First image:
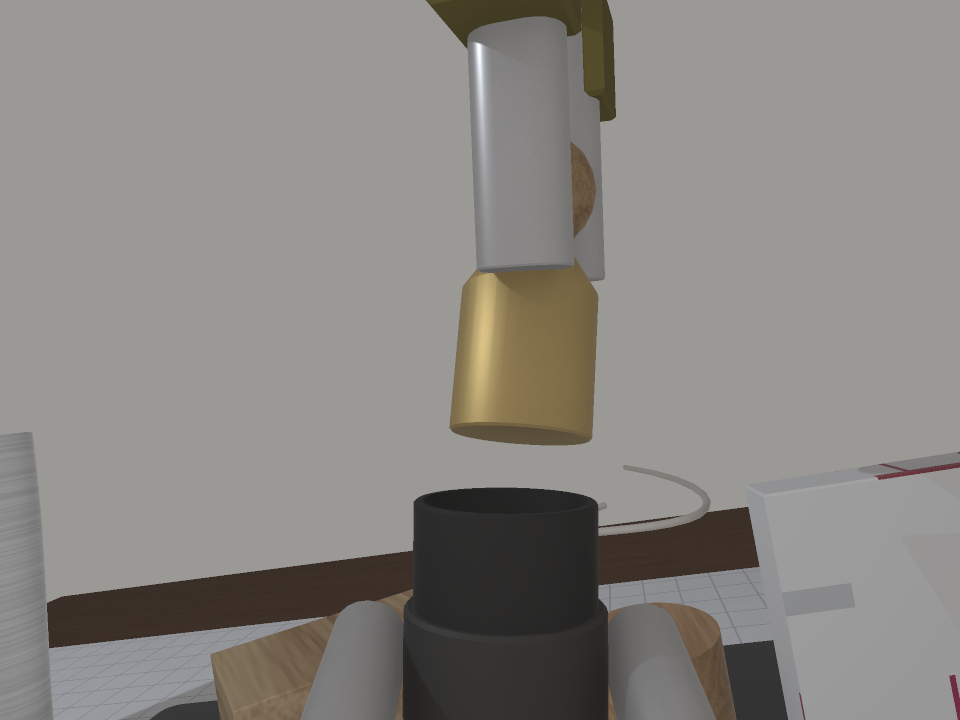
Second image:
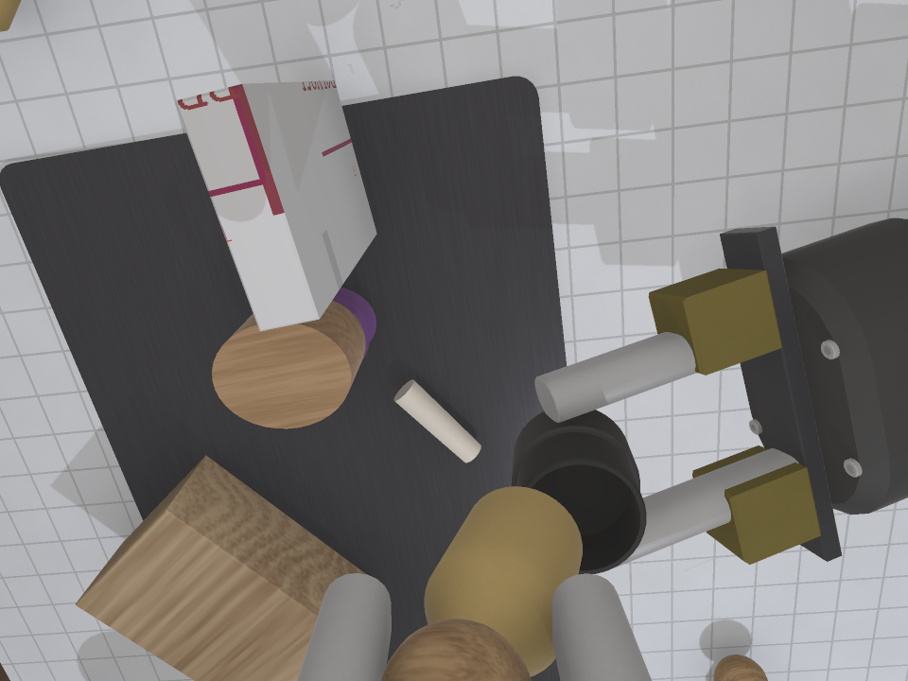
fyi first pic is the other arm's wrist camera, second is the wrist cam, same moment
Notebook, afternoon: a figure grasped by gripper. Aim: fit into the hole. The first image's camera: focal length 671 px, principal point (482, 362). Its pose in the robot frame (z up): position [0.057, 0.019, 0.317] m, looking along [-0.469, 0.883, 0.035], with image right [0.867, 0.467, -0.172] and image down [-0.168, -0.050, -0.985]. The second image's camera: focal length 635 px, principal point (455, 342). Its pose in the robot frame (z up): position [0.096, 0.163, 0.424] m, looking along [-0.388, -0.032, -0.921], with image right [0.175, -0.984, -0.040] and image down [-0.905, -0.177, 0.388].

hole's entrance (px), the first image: (505, 499)
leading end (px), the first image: (520, 436)
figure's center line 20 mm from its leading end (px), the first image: (526, 336)
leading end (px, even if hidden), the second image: (522, 541)
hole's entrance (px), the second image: (580, 518)
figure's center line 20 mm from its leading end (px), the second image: (502, 590)
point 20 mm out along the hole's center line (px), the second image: (588, 566)
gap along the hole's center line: 10.0 mm
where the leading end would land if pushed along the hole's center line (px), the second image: (523, 519)
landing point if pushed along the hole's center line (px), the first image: (519, 488)

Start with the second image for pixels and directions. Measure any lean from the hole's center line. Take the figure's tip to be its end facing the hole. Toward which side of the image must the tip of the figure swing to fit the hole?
Left

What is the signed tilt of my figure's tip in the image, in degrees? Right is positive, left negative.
11°

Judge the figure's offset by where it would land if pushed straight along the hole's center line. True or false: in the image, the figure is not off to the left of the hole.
False

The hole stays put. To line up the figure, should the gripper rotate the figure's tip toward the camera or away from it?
Rotate the tip 2° toward the camera.

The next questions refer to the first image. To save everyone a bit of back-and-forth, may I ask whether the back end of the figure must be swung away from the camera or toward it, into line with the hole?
Toward

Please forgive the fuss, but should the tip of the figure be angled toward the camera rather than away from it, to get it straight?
No
